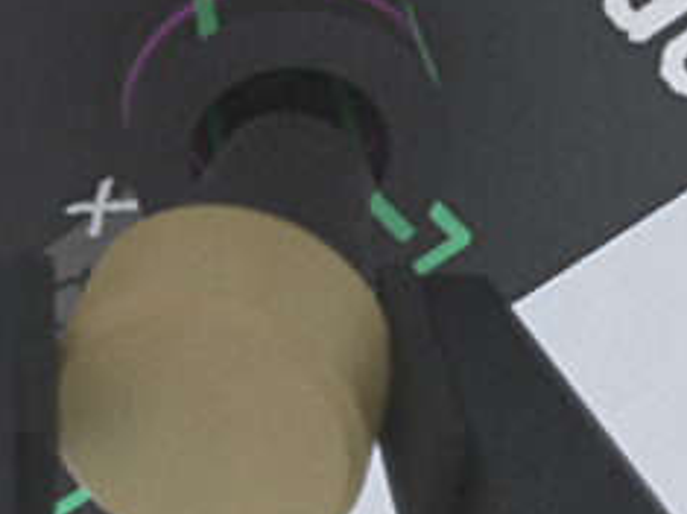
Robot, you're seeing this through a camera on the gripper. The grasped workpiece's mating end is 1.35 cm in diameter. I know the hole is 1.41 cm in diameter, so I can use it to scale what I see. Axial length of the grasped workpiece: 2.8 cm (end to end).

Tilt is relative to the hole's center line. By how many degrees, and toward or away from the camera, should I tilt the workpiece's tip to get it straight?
6 degrees, toward the camera.

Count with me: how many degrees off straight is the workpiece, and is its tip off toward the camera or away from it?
6 degrees, away from the camera.

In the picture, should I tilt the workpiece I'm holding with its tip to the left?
Yes

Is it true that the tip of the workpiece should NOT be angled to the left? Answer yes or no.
no
